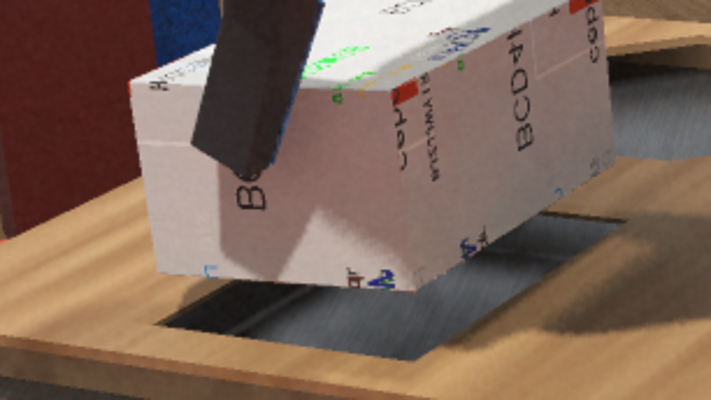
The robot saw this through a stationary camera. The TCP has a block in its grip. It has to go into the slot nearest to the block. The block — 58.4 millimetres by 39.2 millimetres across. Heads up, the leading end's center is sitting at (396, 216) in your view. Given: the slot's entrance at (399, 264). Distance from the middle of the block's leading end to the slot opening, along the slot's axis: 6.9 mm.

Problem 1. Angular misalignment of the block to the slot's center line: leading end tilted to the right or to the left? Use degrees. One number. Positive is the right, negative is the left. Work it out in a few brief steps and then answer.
Leading end at (396, 216)
20 mm back along its center line: (379, 74)
If it were straight, that would be at (383, 74)
The difference has a component of 4.4 px to the left
At about 7.44 px/mm, that's 4.4 / 7.44 = 0.6 mm
Its tail end leans asin(0.6 / 20) = 2° that way, so its leading end points to the right
Answer: 2

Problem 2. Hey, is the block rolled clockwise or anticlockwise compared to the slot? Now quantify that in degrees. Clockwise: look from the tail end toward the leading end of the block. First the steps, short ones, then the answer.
Across its leading end, its midline runs from (276, 209) to (522, 223)
Matched to the slot, that would run from (278, 208) to (520, 225)
So it's rolled about 2° anticlockwise
Answer: anticlockwise, 2°

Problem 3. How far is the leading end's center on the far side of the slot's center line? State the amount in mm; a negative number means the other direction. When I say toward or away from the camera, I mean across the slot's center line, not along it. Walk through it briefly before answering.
Leading end at (396, 216), slot at (399, 264)
Gap along the axis ≈ 6.9 mm
Pushed straight in, it lands at (400, 264)
Its miss has a component of 0.3 px further from the camera
Scale that way ≈ 2.32 px/mm
Offset = 0.3 / 2.32 = 0.1 mm
Answer: 0.1

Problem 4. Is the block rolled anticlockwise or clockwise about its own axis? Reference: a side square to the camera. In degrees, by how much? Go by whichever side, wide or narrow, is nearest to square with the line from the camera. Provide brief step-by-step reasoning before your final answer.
Across its leading end, its midline runs from (276, 209) to (522, 223)
Square to the camera, that would run from (254, 232) to (537, 200)
So it's rolled about 32° clockwise
Answer: clockwise, 32°

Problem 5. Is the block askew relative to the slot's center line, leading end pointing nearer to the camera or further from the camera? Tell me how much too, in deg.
nearer, 2°

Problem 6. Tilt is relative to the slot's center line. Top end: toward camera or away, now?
away
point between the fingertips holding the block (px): (362, 83)
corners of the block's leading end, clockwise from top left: (157, 274), (380, 153), (616, 163), (415, 292)
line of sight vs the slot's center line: 71°
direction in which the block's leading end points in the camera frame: [0.09, 0.92, 0.37]
